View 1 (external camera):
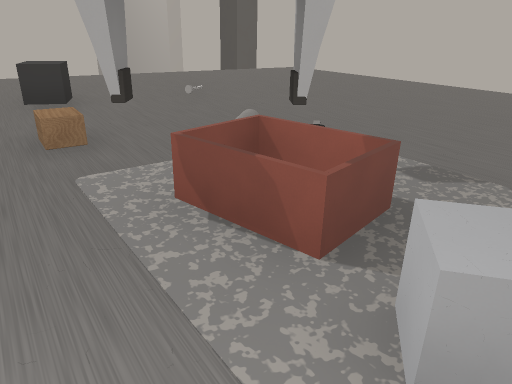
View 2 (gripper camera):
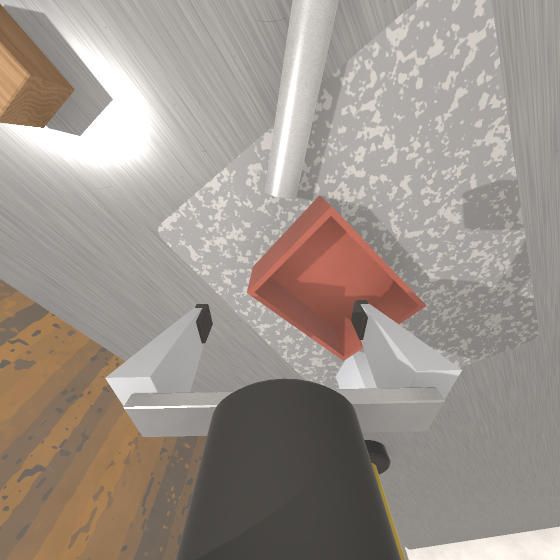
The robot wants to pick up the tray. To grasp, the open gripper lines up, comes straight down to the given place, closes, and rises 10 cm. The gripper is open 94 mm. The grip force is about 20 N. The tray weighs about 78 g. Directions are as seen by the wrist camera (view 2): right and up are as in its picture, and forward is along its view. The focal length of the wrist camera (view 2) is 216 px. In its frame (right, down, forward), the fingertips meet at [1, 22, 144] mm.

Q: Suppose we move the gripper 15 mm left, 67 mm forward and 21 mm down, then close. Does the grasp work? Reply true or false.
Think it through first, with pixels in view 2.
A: Open fingertips: [218, 324] and [314, 322]
Their height above the table: 15 mm
Way in: a finger hits the tray at [328, 345].
Answer: false
